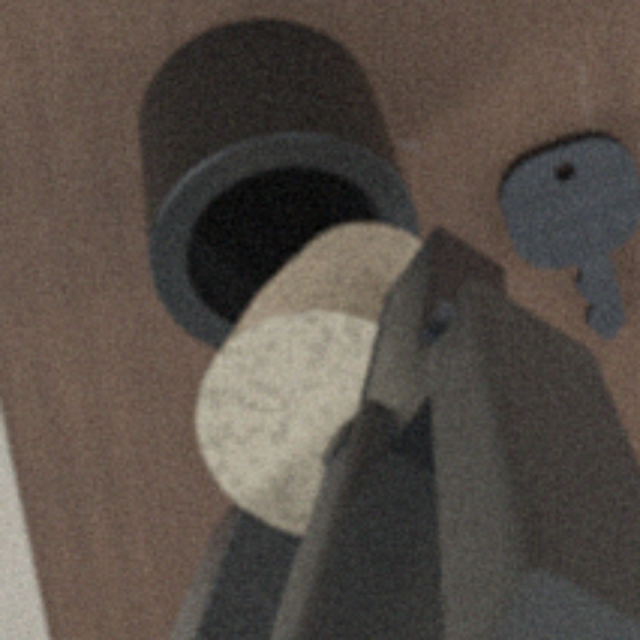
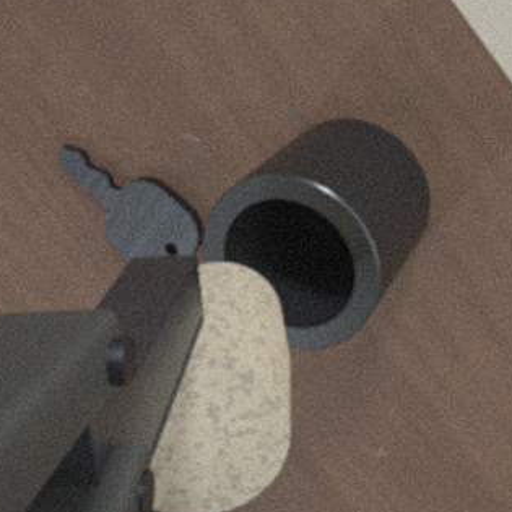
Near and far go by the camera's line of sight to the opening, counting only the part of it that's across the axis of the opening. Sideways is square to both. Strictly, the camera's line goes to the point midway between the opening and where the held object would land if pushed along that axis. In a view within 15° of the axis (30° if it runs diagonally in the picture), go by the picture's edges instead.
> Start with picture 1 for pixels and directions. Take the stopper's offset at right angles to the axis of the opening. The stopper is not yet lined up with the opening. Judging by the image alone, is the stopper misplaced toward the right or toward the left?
Toward the right
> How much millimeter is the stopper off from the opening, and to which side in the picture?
9.3 mm to the right
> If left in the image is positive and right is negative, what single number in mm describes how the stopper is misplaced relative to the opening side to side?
-9.3 mm
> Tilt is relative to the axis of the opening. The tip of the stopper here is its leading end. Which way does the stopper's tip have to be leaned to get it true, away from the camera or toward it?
Toward
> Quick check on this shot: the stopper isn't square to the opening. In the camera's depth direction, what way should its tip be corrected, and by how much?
Toward the camera, 14.5°
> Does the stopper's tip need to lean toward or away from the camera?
It needs to lean toward the camera.
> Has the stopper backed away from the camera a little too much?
Yes
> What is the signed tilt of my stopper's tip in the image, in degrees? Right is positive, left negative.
15.5°
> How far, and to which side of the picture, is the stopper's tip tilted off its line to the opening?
15.5° to the right
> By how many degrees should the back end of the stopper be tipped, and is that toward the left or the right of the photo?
15.5°, toward the right.
